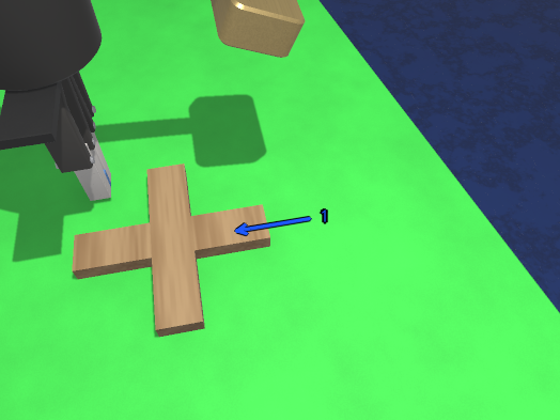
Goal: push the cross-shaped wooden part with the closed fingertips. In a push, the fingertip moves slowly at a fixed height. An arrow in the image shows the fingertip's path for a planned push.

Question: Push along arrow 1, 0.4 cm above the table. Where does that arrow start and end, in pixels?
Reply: From [309, 218] to [237, 230]

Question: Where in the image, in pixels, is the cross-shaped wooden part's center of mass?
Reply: [173, 240]

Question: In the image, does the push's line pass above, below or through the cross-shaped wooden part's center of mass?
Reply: Through it

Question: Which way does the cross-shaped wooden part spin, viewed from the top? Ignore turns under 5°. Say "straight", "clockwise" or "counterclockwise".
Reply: straight
